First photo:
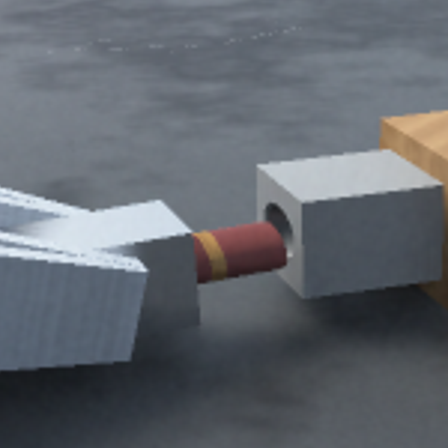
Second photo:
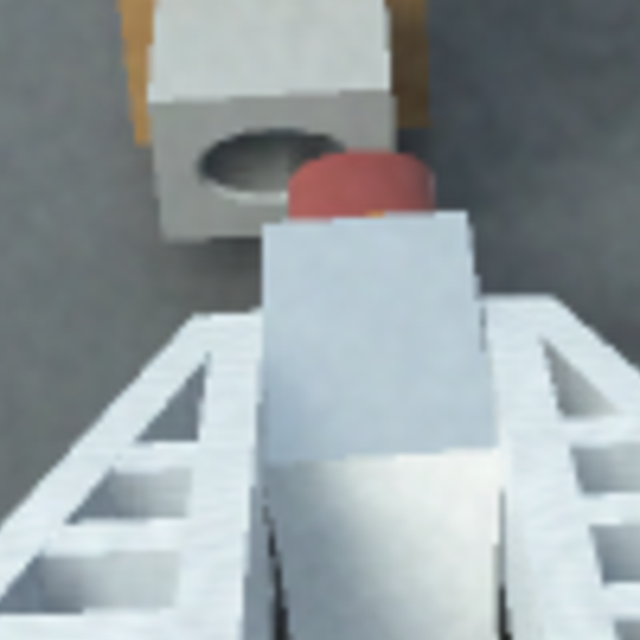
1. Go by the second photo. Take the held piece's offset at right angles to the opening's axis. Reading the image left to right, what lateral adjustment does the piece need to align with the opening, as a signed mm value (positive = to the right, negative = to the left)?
-5.2 mm

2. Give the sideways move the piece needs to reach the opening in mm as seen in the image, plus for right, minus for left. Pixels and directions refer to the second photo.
-5.2 mm

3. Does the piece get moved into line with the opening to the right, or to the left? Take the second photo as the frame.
left

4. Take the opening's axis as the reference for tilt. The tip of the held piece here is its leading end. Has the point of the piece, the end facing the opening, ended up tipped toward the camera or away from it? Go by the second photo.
Toward the camera

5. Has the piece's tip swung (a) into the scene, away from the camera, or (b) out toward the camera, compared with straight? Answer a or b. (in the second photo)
b

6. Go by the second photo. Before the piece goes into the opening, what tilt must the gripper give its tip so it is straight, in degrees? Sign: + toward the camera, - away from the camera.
-3°
